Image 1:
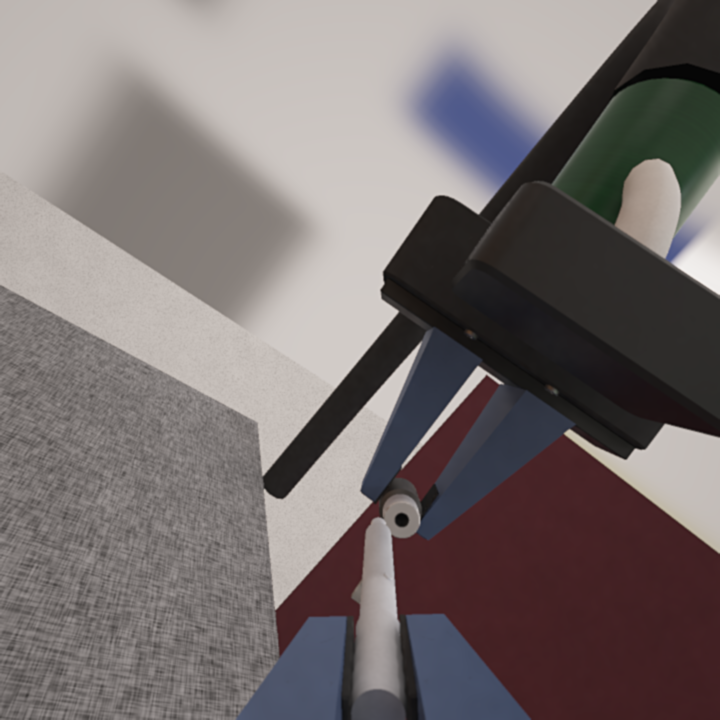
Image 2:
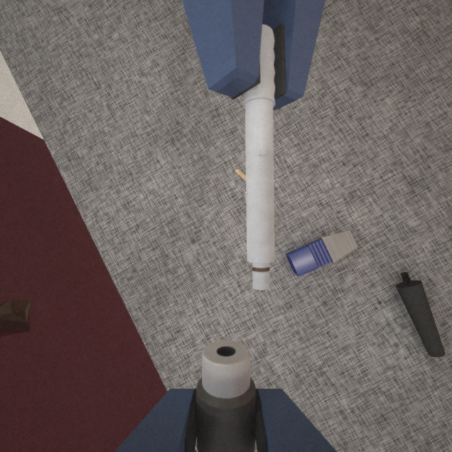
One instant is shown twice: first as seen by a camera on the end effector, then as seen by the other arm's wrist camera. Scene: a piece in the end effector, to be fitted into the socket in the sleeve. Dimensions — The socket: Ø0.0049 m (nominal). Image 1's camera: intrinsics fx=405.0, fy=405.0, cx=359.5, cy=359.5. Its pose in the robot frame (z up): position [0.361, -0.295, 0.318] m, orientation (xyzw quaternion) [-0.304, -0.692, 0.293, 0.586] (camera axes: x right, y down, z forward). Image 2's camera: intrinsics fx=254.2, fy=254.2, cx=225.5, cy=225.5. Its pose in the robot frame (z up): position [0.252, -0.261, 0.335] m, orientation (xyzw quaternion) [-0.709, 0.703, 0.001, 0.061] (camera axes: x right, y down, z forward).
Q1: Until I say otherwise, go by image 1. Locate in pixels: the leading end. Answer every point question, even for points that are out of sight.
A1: [378, 524]

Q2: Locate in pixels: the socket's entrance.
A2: [401, 520]

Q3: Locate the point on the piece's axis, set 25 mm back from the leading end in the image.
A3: [378, 566]

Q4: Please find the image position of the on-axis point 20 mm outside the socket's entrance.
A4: [405, 545]

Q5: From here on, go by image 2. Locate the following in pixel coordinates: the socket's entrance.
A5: [226, 351]

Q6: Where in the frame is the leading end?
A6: [261, 287]

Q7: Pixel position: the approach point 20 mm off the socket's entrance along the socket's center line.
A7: [226, 276]

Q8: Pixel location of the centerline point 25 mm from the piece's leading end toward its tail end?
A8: [259, 194]

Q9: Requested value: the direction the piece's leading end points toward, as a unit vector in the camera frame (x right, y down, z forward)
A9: [0.02, 1.00, 0.02]

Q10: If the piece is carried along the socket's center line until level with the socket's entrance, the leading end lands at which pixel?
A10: [260, 349]

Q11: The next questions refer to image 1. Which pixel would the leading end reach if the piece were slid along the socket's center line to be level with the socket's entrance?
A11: [378, 506]

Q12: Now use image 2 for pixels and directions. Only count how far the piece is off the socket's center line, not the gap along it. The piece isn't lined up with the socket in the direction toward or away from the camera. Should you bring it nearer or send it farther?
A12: Nearer

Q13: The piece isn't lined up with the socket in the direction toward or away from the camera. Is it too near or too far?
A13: Too far

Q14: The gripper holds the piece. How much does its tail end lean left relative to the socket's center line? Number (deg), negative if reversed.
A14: 1

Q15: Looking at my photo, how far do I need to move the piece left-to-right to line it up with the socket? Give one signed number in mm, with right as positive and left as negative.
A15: -9.3 mm

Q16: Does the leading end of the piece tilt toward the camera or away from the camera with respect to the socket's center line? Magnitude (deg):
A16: 1 degree toward
